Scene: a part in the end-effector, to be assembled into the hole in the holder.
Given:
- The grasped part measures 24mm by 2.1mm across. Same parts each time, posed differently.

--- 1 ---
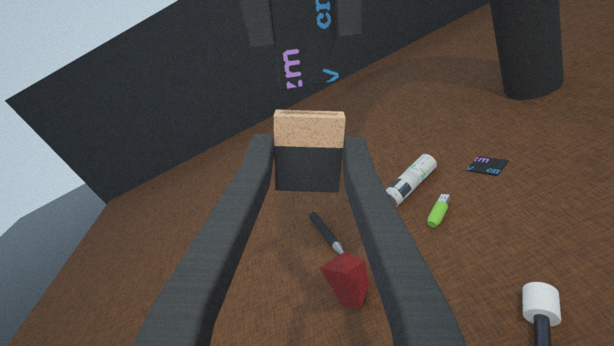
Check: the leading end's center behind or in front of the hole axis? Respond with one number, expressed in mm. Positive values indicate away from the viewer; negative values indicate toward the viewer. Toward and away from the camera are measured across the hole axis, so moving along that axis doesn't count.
-3.0

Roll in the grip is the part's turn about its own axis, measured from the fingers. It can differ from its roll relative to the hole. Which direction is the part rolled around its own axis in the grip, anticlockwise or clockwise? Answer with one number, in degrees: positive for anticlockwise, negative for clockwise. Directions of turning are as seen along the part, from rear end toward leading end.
8

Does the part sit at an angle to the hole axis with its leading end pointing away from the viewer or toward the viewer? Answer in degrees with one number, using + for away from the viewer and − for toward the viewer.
-3
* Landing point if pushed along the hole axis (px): (309, 115)

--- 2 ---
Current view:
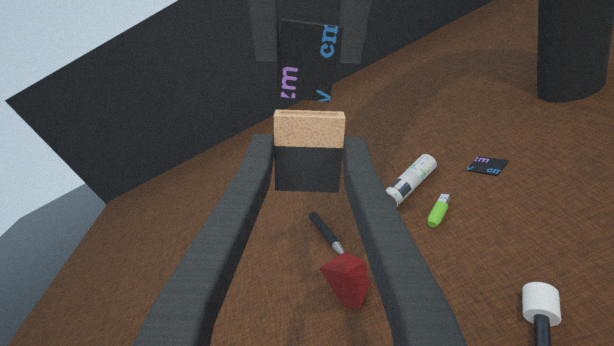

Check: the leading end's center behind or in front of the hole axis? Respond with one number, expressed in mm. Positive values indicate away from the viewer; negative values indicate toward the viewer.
10.7

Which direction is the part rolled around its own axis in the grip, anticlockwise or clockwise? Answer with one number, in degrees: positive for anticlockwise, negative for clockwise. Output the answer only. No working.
-1

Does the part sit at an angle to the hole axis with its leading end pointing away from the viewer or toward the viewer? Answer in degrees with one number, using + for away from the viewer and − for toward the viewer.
11
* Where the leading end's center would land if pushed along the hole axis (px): (302, 105)

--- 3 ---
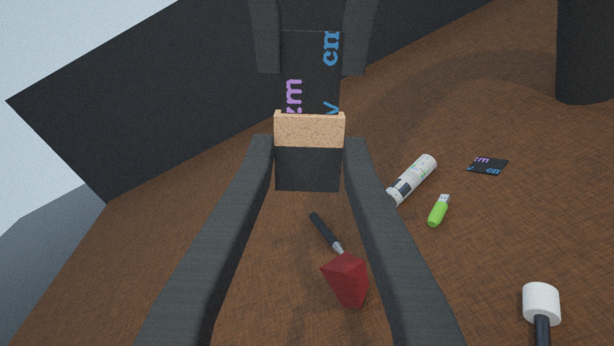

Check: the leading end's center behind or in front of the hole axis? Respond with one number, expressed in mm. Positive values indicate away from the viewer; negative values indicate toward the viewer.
0.0

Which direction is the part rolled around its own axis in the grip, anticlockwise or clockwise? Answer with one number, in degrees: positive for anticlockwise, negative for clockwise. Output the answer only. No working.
0

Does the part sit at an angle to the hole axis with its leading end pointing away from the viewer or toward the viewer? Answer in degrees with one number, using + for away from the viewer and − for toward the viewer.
0
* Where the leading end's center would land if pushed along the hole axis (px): (309, 113)
